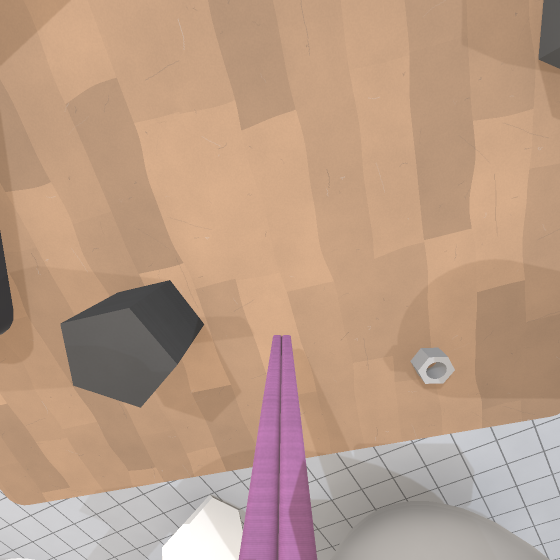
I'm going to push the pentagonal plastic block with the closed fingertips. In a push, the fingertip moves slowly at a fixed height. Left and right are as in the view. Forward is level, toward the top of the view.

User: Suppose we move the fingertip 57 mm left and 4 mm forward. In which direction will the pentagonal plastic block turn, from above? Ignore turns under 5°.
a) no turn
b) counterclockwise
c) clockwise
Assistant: a

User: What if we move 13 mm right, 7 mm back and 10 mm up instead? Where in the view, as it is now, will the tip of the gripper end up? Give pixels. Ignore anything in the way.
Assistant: (304, 362)

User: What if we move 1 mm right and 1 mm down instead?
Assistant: (283, 339)
